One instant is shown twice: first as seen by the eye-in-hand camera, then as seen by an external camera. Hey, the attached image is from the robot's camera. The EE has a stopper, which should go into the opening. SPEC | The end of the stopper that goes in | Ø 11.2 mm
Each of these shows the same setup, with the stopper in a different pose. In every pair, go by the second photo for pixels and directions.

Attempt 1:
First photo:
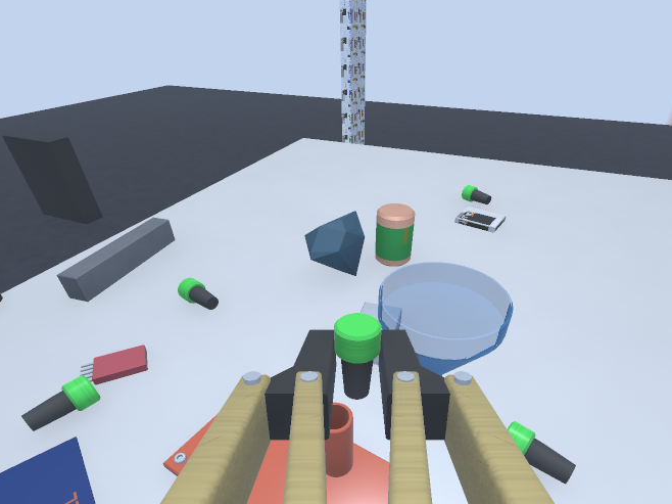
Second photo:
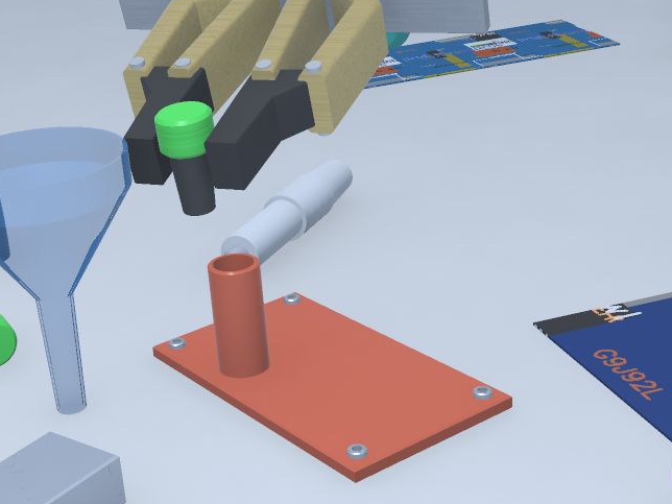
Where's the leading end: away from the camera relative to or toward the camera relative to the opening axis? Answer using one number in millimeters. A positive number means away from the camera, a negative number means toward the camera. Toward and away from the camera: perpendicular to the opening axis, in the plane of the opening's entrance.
+4.0

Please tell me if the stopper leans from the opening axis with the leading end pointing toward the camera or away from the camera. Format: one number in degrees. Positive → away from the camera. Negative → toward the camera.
+5.1

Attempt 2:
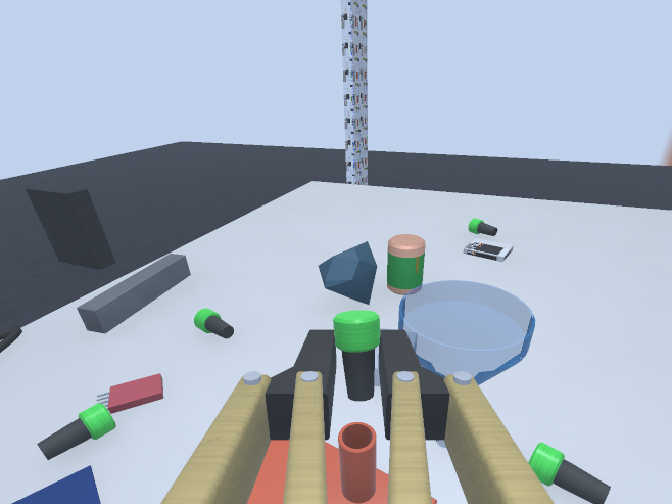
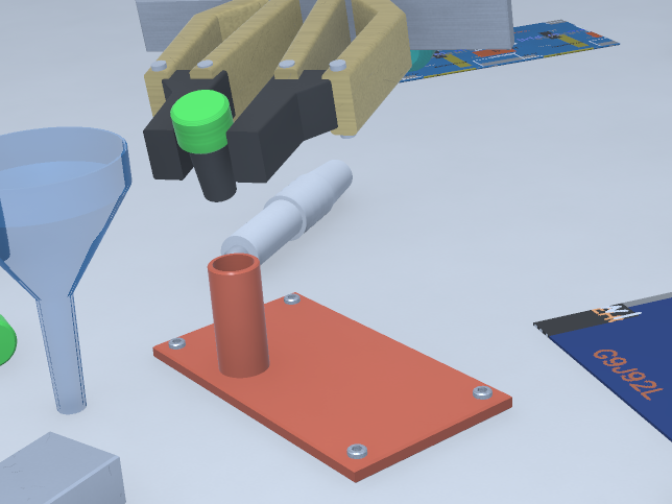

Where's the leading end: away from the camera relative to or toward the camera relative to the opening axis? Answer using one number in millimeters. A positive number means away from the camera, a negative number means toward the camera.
+0.8

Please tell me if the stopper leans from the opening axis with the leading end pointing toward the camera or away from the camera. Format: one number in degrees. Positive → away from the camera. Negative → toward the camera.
+18.1
